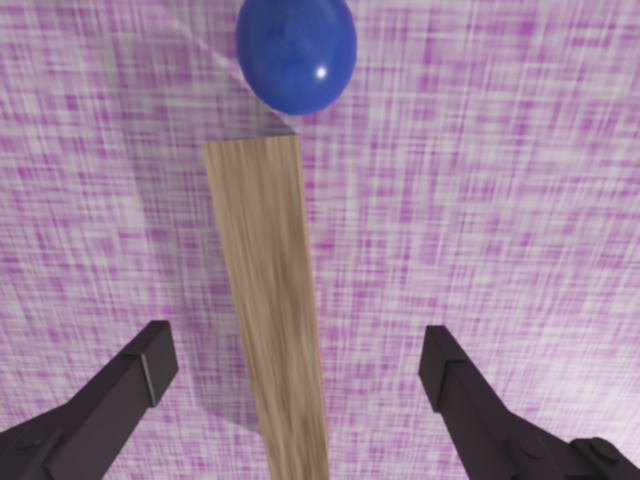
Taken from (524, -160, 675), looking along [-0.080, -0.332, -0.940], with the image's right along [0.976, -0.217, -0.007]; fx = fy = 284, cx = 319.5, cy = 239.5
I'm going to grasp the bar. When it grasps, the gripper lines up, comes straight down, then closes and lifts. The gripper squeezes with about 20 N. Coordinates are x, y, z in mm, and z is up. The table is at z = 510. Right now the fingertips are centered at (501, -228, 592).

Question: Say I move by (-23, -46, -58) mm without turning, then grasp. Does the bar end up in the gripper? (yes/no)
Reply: yes

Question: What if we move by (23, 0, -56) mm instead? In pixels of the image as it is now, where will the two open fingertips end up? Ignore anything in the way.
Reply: (266, 266) and (430, 269)

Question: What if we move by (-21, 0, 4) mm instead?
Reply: (115, 362) and (365, 367)

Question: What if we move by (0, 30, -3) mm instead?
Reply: (144, 269) and (409, 274)

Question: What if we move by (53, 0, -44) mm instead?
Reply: (321, 264) and (500, 267)
